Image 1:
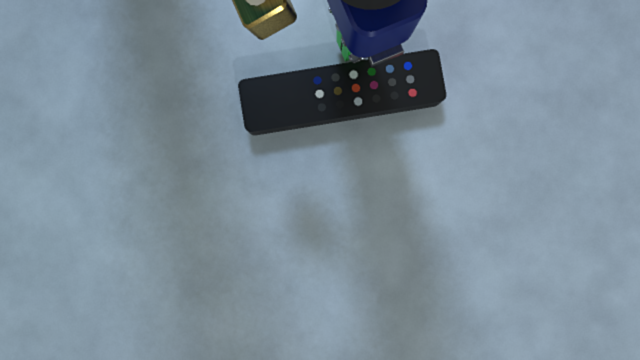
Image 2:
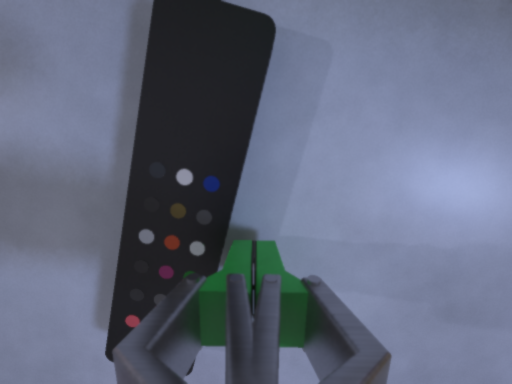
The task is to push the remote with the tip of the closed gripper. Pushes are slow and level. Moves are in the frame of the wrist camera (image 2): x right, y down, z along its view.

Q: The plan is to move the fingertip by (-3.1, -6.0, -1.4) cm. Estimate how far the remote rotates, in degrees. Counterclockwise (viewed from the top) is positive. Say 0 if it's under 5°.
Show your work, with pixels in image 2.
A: The push goes from (253, 260) to (185, 138).
In image 2, it goes mostly up.
The center of mass is at (182, 212).
The push's line passes right of the center of mass.
Pushing up, right of the center of mass, turns it counterclockwise.
Answer: 20

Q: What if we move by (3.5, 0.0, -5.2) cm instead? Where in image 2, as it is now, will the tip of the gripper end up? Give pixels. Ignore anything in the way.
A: (367, 309)

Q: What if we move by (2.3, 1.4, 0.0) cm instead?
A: (298, 288)
